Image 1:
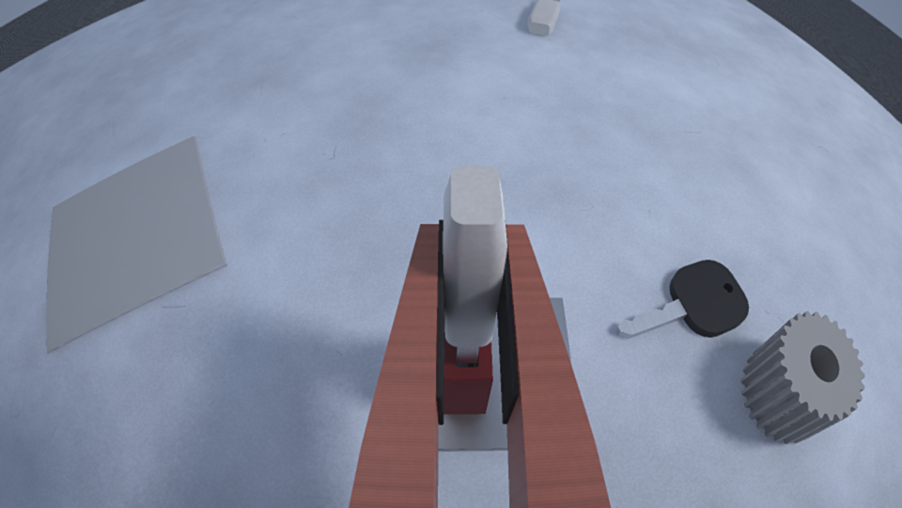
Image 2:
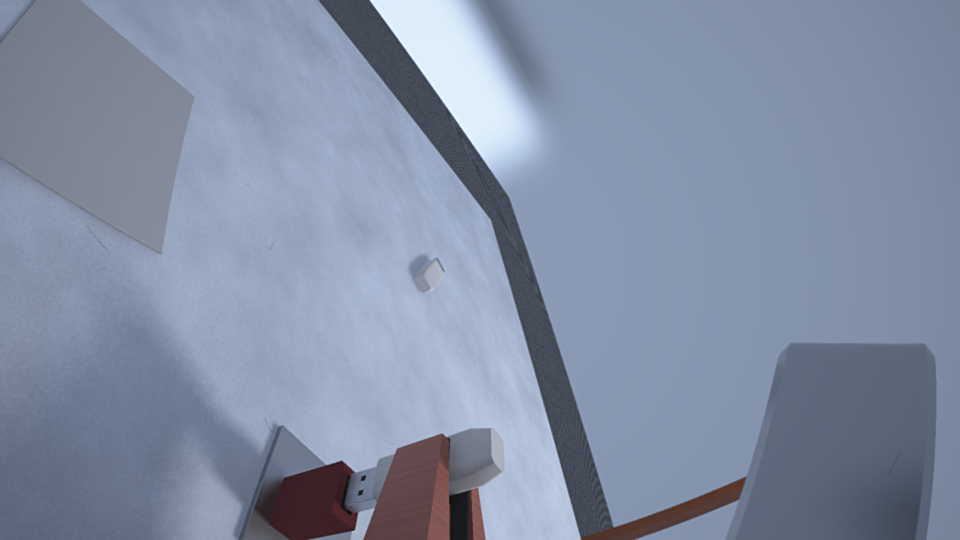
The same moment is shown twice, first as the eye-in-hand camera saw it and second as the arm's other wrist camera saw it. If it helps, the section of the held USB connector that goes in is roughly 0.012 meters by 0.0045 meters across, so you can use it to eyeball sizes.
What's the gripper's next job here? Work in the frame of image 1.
It's lined up and straight, so push it straight in.
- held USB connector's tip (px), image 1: (466, 339)
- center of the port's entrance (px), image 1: (467, 342)
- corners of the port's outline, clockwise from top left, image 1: (456, 318), (477, 318), (478, 367), (456, 367)
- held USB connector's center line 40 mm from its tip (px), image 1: (473, 229)
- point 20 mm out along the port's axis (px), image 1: (470, 297)
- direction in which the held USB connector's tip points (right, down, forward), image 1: [0.00, 0.59, 0.81]
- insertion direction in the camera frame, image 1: [0.00, 0.59, 0.81]
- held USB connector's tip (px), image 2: (351, 493)
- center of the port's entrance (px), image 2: (349, 494)
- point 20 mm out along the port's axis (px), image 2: (404, 479)
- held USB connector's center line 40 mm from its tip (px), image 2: (469, 459)
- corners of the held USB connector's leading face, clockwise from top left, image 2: (350, 473), (359, 481), (353, 513), (343, 506)
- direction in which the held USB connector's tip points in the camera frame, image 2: [-0.88, 0.41, 0.25]
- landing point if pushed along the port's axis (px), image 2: (349, 494)
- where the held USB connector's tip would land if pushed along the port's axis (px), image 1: (466, 341)
